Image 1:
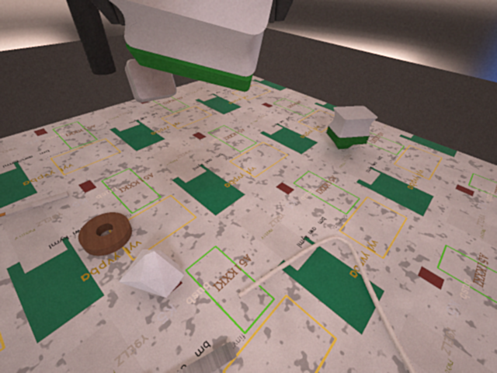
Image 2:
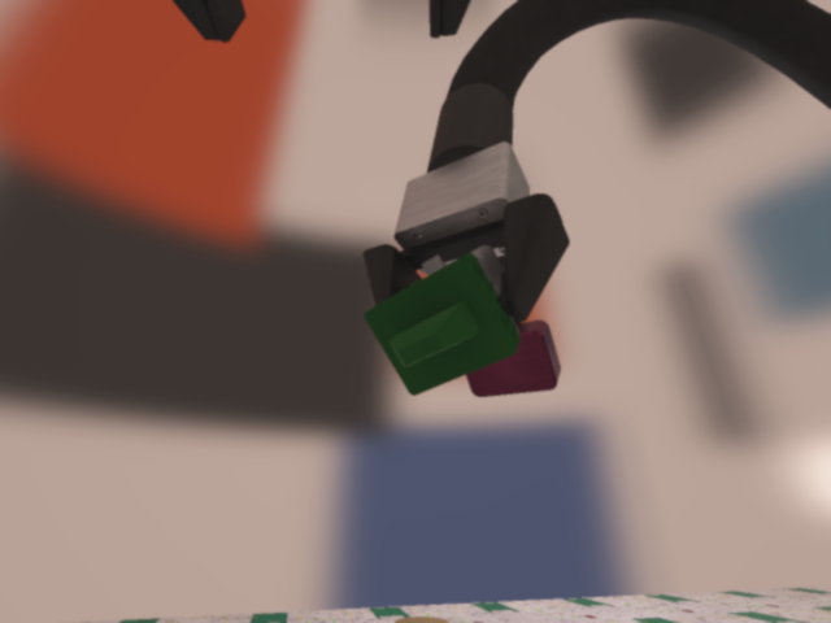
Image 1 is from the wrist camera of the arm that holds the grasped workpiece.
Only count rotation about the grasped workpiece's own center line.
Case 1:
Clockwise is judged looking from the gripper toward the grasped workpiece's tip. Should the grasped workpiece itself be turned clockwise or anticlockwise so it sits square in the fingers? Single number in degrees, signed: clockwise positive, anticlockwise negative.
-13

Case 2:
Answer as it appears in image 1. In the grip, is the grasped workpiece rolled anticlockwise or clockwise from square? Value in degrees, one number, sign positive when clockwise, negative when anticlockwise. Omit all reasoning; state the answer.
13
